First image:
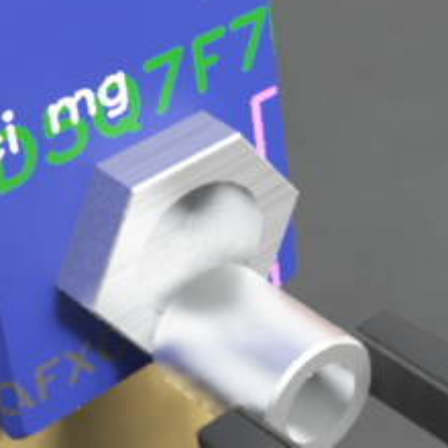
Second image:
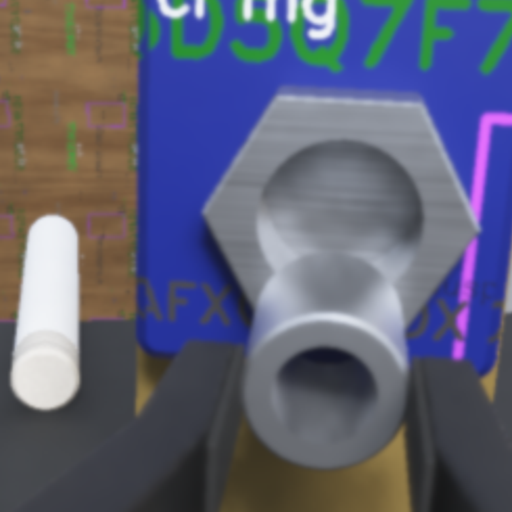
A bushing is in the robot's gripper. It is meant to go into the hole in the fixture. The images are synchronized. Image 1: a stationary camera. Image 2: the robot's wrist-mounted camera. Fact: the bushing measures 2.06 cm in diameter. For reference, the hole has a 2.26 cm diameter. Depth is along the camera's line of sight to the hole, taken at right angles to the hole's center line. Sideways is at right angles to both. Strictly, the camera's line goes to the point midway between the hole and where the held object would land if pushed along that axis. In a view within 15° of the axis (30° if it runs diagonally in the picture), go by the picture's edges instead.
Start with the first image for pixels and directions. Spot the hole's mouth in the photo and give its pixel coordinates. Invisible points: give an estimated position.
[200, 249]

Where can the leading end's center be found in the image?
[209, 325]

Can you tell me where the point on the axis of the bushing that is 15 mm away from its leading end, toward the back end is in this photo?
[271, 368]

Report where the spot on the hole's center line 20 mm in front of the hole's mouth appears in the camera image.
[285, 307]

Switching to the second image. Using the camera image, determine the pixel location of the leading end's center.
[328, 322]

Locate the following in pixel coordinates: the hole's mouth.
[339, 222]

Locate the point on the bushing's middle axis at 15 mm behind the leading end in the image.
[326, 361]

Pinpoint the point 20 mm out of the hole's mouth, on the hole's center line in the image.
[336, 265]

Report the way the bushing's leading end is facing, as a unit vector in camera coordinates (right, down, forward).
[0.10, -0.39, 0.92]

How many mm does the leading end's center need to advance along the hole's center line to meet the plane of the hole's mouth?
0.2 mm

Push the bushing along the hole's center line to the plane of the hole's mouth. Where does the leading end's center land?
[328, 322]

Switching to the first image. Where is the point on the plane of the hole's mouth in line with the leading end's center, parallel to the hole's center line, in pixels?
[208, 324]

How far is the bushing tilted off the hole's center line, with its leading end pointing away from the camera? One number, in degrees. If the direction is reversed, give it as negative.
0

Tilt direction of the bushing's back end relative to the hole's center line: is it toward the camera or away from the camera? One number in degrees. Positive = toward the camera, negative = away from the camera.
0

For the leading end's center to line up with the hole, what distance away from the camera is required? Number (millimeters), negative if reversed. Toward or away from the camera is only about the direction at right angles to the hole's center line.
-11.7

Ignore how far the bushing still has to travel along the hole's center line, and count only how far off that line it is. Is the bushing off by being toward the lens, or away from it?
Away from the lens, 11.7 mm.

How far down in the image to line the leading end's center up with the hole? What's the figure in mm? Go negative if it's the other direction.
-8.4

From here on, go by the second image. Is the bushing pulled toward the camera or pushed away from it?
pushed

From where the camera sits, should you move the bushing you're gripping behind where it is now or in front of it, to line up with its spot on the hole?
In front
